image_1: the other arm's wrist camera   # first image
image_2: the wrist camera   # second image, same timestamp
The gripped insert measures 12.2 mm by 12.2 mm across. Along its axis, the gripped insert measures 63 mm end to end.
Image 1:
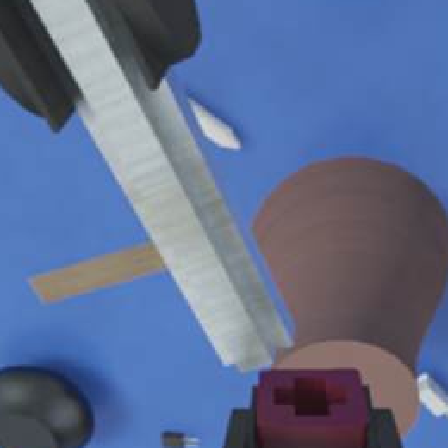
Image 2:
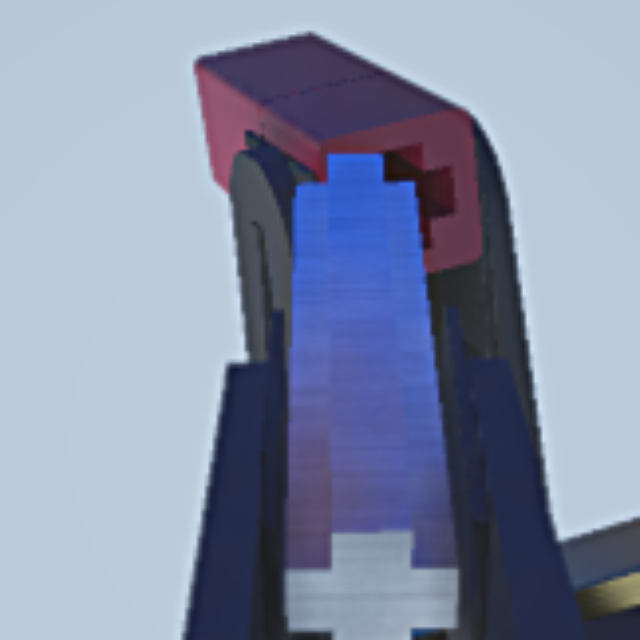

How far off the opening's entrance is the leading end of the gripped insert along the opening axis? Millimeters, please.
8 mm
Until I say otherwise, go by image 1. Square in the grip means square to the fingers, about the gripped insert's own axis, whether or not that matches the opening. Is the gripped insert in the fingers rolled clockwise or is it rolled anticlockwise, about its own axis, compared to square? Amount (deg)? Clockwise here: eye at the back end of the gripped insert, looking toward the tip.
0.0 degrees
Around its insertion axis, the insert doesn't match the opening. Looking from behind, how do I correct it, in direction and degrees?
Counter-clockwise by 5.1°
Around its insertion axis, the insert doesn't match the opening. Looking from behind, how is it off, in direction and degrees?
Clockwise by 5.1°
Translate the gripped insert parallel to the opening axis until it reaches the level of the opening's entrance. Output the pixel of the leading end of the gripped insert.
(261, 385)
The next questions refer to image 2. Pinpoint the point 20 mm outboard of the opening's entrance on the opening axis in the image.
(482, 254)
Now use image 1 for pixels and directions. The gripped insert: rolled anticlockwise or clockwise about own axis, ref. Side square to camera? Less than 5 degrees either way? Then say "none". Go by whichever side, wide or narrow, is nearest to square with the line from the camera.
Clockwise
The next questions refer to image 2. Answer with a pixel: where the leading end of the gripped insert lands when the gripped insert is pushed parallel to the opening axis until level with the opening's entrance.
(328, 188)
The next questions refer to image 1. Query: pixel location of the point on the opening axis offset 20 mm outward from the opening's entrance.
(312, 284)
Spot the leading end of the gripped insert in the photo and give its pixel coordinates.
(259, 345)
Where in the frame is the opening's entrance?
(310, 395)
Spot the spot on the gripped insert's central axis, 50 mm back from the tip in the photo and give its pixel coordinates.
(96, 33)
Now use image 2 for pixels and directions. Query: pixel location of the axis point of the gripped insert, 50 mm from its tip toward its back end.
(367, 493)
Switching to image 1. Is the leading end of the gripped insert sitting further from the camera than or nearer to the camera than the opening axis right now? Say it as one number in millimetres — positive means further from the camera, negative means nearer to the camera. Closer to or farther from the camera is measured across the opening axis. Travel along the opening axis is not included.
4
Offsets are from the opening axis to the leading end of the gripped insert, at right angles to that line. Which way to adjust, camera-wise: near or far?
Near.
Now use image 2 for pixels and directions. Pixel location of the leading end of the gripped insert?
(354, 208)
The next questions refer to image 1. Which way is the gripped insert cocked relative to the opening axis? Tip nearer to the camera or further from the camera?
Further
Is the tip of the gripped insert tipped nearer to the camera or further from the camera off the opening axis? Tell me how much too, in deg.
Further, 7.5 degrees
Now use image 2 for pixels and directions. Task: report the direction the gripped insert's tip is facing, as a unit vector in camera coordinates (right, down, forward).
[0.00, -0.57, 0.82]
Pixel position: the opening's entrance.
(403, 202)
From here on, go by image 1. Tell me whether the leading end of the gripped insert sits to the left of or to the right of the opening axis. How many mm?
Left, 8 mm
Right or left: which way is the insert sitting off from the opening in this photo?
left
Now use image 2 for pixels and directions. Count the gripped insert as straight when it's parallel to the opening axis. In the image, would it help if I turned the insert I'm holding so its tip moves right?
No
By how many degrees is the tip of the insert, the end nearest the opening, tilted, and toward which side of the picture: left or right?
20.0° to the right
